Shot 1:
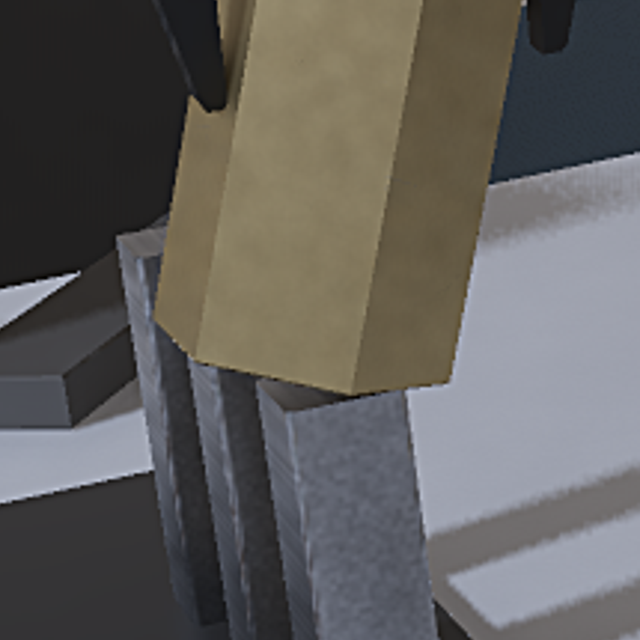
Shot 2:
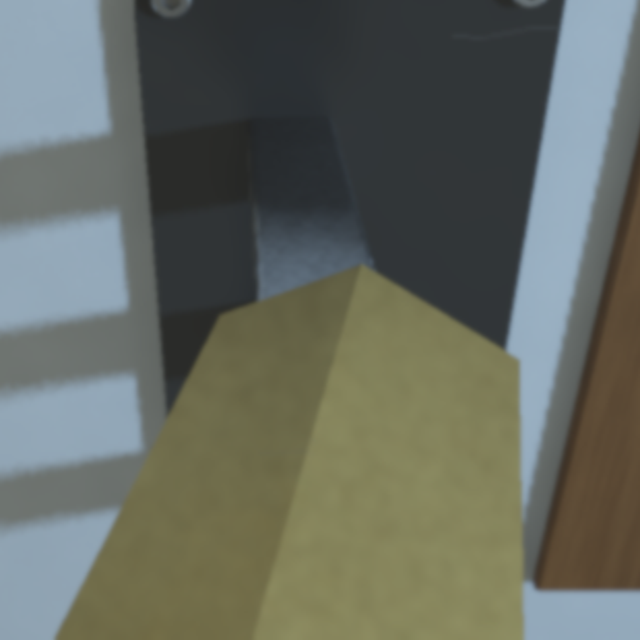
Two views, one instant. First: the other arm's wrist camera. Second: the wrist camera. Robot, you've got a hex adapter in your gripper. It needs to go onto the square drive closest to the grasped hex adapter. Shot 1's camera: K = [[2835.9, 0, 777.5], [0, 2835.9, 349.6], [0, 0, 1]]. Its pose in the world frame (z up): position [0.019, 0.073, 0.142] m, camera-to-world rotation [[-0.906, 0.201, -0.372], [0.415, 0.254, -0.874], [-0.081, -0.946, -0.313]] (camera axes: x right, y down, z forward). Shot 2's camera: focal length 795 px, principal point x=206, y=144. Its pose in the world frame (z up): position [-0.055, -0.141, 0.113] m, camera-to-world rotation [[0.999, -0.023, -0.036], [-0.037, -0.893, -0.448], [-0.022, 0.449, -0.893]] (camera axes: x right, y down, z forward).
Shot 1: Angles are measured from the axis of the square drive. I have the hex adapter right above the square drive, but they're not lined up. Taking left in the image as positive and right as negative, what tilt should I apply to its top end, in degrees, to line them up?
17°
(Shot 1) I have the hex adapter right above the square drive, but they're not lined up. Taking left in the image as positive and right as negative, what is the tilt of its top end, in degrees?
-17°
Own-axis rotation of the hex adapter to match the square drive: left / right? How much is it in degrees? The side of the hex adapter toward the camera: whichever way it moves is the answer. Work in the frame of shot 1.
3° left
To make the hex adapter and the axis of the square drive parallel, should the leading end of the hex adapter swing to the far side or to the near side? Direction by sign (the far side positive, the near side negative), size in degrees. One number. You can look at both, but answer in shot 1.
3
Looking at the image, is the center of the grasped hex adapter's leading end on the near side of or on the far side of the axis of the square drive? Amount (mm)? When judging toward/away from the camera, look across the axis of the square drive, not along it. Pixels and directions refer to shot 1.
2.0 mm to the near side
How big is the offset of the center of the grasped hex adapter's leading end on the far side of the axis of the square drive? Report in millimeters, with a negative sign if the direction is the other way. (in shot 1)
-2.0
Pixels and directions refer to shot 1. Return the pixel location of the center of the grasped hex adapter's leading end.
x=301, y=353
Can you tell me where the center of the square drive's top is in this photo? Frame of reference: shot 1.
x=330, y=384
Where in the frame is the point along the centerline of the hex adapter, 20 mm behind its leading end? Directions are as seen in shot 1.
x=335, y=160
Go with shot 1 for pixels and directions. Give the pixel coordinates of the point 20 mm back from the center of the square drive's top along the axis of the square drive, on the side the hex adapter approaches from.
x=303, y=195
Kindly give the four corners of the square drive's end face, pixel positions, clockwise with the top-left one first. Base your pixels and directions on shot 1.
x=253, y=380, x=371, y=355, x=407, y=387, x=286, y=414
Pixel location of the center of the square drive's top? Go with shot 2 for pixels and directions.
x=325, y=378
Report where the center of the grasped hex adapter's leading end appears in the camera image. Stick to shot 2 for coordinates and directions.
x=361, y=399
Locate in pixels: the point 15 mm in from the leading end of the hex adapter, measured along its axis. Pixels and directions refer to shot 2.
x=330, y=532
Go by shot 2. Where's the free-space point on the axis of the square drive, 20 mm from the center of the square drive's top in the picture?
x=354, y=562
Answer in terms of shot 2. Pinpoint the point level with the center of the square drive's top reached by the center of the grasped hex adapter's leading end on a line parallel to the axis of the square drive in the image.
x=354, y=367
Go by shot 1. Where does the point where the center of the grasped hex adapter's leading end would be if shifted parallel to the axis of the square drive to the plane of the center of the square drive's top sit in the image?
x=306, y=393
